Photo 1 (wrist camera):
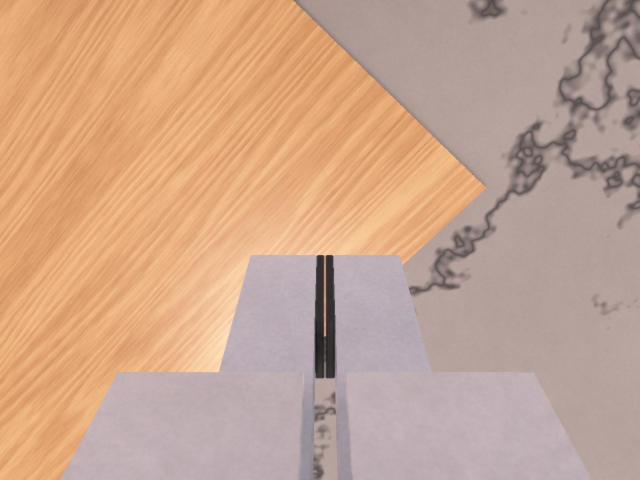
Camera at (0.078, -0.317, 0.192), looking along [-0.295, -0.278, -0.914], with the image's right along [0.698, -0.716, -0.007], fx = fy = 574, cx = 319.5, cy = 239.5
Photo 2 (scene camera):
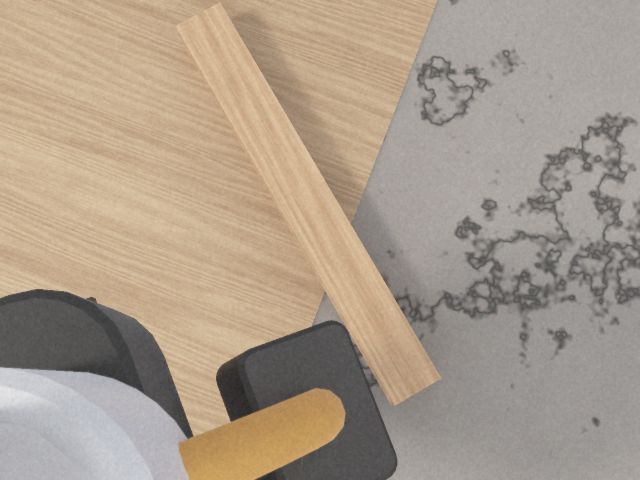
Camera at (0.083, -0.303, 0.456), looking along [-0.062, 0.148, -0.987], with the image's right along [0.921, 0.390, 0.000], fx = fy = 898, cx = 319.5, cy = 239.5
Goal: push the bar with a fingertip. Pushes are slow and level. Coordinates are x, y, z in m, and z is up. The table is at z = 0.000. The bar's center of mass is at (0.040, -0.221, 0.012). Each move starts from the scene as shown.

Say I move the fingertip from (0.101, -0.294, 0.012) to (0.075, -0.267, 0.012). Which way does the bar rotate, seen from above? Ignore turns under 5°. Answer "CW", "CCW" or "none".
none

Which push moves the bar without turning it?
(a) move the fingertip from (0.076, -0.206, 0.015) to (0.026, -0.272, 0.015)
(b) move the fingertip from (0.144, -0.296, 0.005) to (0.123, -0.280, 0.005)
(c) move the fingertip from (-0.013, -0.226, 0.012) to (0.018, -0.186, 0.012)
(b)
